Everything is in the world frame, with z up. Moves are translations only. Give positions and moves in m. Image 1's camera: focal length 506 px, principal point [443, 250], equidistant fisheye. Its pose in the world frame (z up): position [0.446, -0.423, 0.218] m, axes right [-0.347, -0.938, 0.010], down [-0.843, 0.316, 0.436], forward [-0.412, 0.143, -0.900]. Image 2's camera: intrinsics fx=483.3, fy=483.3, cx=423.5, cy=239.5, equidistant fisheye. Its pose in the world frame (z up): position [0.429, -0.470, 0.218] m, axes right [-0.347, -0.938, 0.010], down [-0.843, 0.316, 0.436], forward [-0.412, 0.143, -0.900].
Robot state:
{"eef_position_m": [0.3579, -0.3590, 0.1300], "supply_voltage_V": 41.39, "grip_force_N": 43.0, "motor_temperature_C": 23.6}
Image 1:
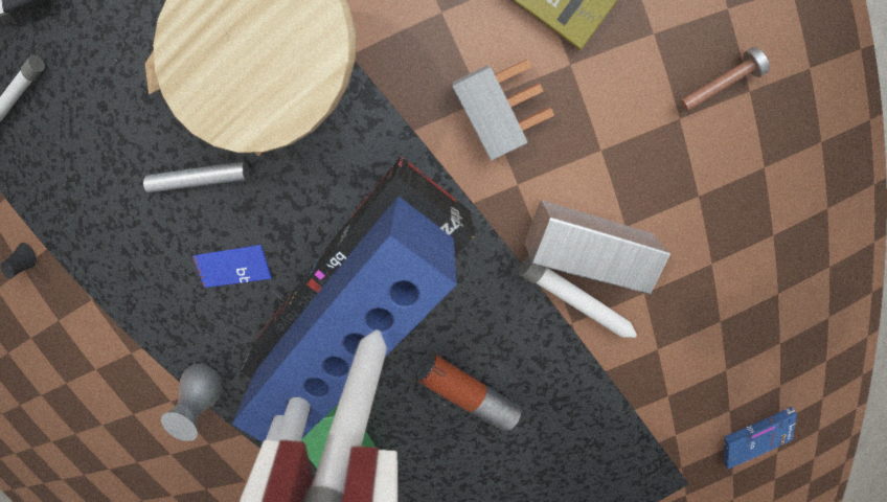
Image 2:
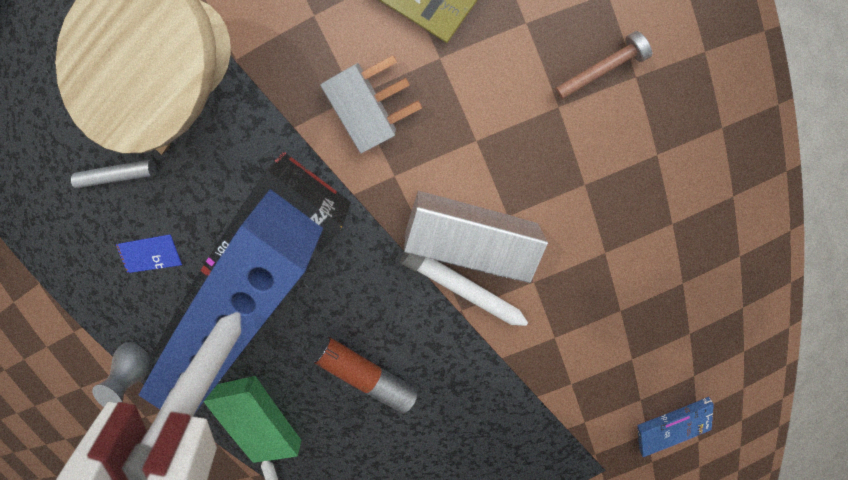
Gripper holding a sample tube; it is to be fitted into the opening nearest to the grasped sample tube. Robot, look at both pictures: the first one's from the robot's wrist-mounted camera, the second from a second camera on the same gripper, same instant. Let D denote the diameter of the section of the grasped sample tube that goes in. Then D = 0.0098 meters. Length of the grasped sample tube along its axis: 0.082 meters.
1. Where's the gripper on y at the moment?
-0.3590 m

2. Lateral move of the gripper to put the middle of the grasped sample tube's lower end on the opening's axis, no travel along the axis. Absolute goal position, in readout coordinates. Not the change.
[0.3585, -0.3594, 0.1300]

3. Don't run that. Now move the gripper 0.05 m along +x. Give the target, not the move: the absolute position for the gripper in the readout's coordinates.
[0.4079, -0.3590, 0.1300]
